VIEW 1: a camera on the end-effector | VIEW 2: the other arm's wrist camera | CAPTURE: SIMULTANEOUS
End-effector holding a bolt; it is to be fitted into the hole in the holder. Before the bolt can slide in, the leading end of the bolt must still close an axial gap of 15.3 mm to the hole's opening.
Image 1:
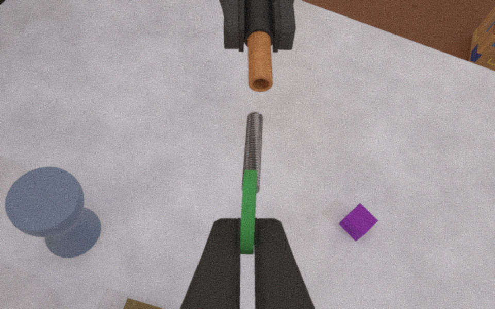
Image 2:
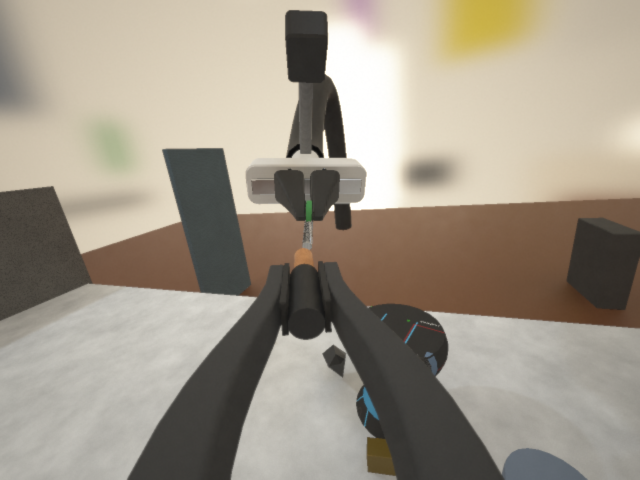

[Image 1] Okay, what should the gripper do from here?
Swing the bolt's back end 3° to the right and 11° further from the camera, pivoting on its tip. Move the bolt 2 mm to the right. Then slide it straight in.
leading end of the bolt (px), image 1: [255, 117]
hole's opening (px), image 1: [260, 84]
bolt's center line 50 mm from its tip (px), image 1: [247, 238]
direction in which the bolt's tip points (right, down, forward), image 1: [0.06, -0.75, 0.66]
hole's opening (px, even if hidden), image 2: [303, 256]
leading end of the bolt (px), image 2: [307, 246]
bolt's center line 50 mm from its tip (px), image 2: [309, 212]
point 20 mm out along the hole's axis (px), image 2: [302, 243]
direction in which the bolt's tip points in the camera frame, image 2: [0.01, 0.49, -0.87]
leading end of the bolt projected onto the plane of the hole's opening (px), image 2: [307, 256]
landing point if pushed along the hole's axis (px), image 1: [254, 84]

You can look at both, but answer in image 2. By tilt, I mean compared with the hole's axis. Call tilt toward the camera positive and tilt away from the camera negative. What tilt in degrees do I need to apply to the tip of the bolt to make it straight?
+11°

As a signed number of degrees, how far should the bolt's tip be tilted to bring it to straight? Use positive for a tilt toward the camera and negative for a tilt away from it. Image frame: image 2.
+11°
